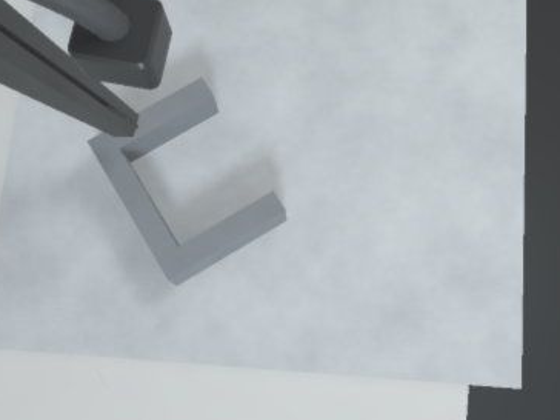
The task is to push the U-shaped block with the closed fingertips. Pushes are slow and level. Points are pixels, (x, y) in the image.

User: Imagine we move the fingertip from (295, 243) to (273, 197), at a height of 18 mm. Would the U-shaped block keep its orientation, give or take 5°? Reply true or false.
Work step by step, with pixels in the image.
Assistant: In the image, it goes mostly up.
The center of mass is at (175, 190).
The push's line passes right of the center of mass.
Pushing up, right of the center of mass, turns it counterclockwise.
Answer: false
